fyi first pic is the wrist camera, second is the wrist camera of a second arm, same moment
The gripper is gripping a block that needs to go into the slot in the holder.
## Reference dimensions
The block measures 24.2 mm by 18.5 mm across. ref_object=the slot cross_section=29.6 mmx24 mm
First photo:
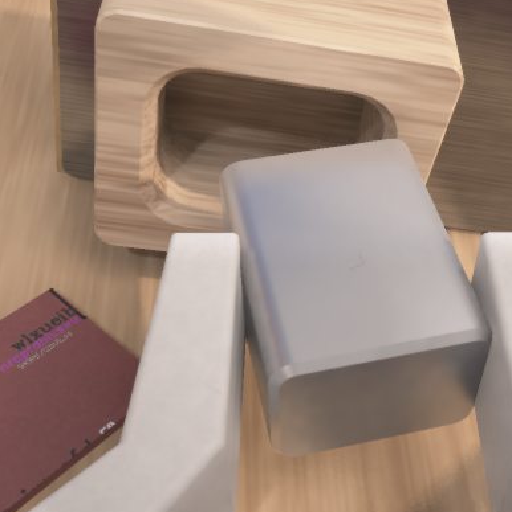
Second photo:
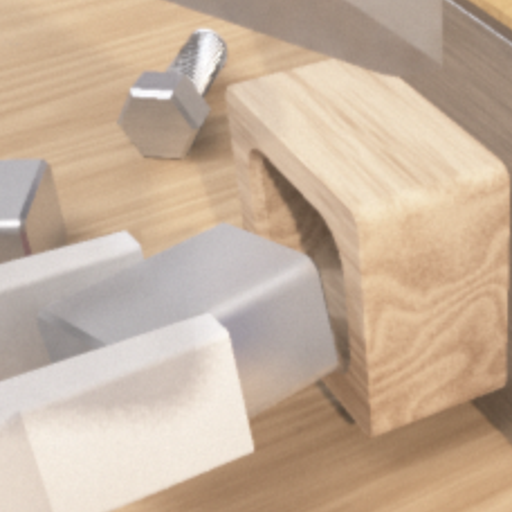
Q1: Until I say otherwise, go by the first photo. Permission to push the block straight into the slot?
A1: Not yet. Swing the block's back end 13° left and 2° toward the camera, pivoting on its leading end. Roll it 10° clockwise, as seen from its back end. Move the block 6 mm left. Then push it straight in.
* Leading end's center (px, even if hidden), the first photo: (313, 198)
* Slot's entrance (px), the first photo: (264, 164)
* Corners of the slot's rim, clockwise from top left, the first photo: (158, 72), (394, 108), (353, 240), (148, 214)
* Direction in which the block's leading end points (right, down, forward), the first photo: [-0.24, -0.75, 0.62]
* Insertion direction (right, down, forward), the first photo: [-0.02, -0.73, 0.68]
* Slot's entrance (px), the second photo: (297, 261)
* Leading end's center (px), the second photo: (282, 293)
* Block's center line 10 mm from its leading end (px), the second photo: (225, 322)
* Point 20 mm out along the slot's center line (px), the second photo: (171, 301)
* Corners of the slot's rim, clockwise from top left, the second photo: (248, 146), (336, 238), (347, 377), (265, 280)
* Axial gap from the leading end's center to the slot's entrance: 6 mm
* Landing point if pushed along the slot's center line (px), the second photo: (316, 282)
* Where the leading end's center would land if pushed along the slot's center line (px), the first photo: (312, 171)
